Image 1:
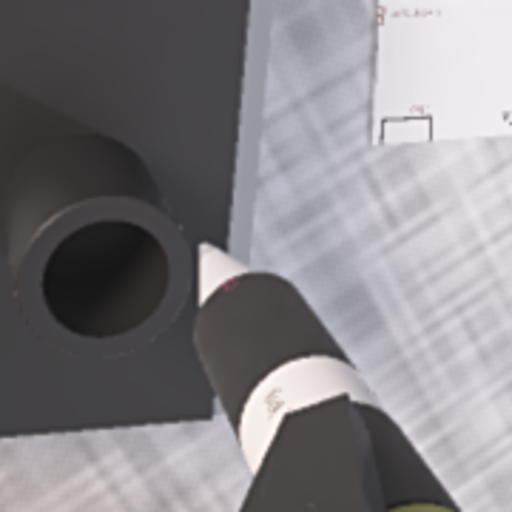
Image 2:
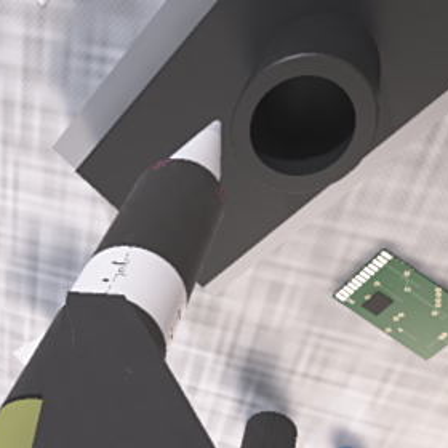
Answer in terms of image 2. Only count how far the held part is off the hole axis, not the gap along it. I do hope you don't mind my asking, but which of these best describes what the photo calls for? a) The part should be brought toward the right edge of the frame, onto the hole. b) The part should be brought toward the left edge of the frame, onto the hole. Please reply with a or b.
a

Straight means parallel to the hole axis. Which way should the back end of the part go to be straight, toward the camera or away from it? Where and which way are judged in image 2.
Toward the camera, by 4°.

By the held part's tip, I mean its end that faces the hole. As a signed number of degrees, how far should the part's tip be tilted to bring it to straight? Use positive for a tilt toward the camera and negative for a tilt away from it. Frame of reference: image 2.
-4°

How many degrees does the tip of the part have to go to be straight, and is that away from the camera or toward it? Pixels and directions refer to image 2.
4°, away from the camera
